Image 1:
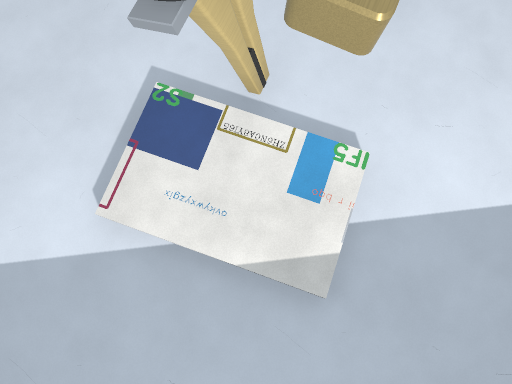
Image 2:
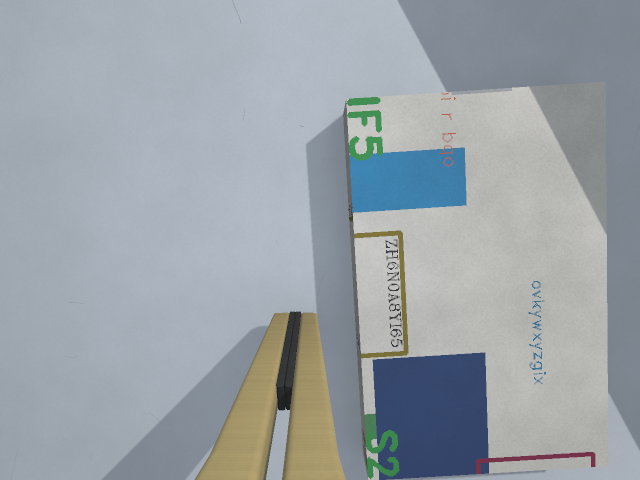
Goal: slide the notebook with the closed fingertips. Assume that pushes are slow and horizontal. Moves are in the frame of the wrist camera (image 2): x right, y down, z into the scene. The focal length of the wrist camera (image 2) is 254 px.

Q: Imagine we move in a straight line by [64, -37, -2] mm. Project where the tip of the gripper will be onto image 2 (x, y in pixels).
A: [455, 230]

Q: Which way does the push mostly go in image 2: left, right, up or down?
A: right

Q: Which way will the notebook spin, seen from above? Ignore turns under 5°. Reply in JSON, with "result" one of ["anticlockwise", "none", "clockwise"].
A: {"result": "clockwise"}
